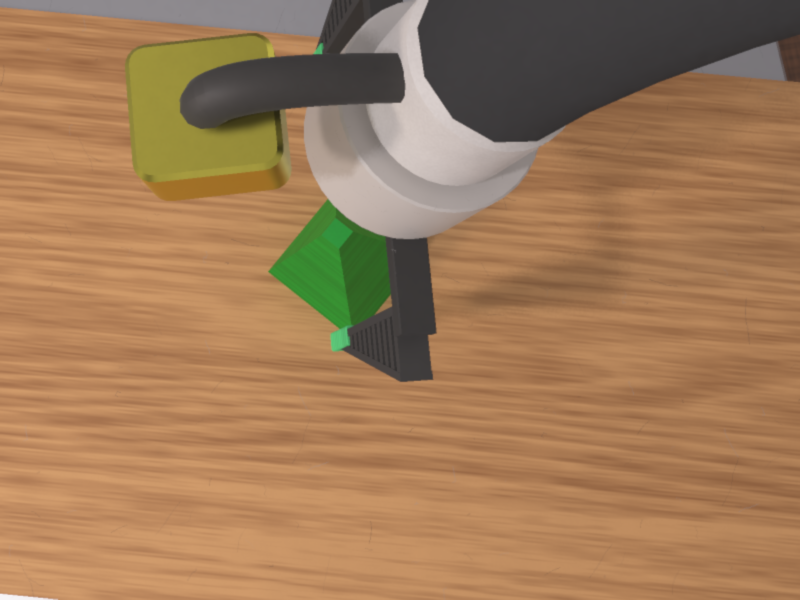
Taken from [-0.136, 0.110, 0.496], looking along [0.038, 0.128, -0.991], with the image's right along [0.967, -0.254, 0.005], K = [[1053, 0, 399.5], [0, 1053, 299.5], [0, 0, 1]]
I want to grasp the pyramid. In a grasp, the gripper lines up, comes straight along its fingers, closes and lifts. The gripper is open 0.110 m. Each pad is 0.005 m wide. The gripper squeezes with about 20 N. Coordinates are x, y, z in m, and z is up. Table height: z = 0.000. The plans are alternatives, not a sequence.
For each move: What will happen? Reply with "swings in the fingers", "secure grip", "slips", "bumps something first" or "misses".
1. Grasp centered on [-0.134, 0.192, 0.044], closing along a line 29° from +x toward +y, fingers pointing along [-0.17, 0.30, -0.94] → secure grip
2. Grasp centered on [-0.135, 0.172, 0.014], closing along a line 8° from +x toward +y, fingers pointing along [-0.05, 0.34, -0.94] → slips
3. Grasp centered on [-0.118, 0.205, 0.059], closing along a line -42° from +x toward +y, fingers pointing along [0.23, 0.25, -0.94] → misses
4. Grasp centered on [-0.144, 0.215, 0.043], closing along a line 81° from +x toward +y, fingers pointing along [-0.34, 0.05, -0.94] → slips
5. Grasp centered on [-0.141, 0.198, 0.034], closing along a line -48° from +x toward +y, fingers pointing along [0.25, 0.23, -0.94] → secure grip
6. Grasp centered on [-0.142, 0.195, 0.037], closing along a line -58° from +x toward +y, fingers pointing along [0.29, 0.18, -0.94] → secure grip
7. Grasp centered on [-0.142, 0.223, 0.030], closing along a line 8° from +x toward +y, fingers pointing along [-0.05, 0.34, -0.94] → slips
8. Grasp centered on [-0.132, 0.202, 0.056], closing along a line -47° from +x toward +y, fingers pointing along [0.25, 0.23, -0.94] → secure grip
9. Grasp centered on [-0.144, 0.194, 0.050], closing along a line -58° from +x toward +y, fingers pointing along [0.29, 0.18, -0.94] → secure grip
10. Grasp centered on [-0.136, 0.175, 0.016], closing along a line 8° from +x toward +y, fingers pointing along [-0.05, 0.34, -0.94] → slips
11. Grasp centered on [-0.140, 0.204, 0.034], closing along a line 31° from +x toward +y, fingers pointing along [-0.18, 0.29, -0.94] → secure grip
